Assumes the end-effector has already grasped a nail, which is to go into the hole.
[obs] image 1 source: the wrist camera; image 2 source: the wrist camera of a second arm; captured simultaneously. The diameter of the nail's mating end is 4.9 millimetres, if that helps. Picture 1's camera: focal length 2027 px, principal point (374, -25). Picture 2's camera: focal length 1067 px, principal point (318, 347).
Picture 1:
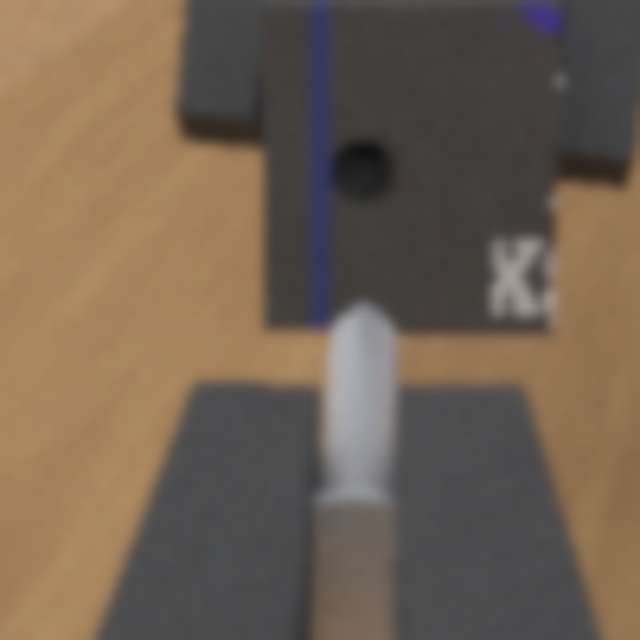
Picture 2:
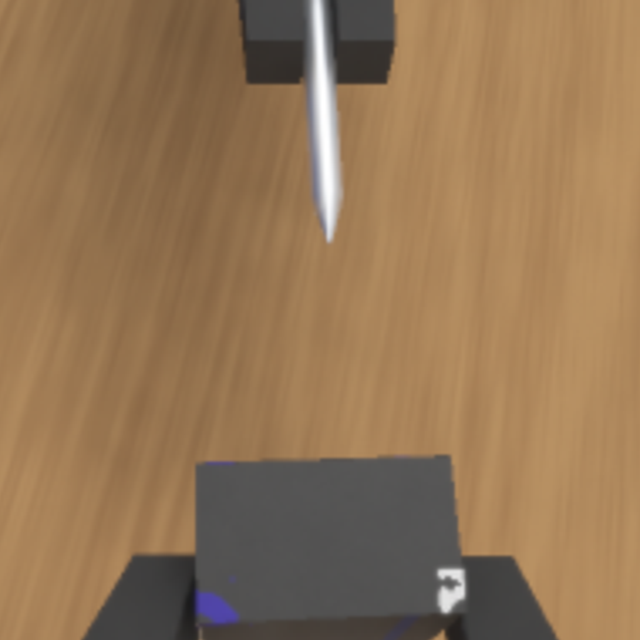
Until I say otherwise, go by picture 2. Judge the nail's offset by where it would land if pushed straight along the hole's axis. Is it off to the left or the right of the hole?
left
